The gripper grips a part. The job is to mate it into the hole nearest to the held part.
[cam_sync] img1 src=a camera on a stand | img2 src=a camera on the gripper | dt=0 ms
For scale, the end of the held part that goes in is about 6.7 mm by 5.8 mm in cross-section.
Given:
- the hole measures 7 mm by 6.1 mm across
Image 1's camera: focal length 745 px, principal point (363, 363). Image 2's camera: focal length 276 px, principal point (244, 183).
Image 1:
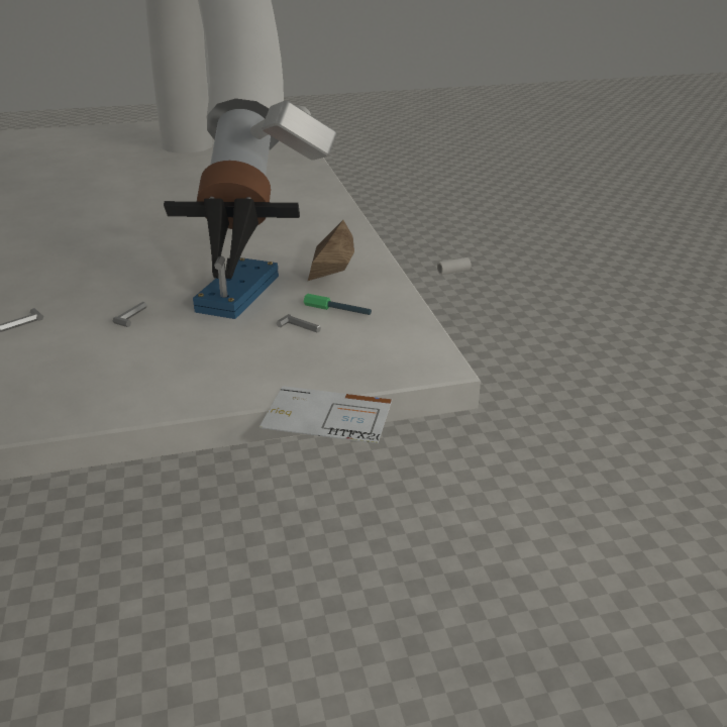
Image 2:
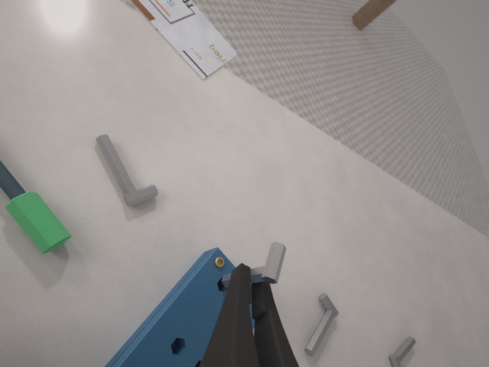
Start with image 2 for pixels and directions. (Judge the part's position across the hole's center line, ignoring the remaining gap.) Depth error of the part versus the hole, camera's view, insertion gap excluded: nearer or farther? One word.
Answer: farther
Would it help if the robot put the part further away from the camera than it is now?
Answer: No
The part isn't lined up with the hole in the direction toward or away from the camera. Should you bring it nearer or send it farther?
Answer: Nearer
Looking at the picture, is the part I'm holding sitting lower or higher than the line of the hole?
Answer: higher
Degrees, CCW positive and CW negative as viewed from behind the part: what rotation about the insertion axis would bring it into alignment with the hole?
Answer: -16°
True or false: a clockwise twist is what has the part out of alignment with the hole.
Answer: False
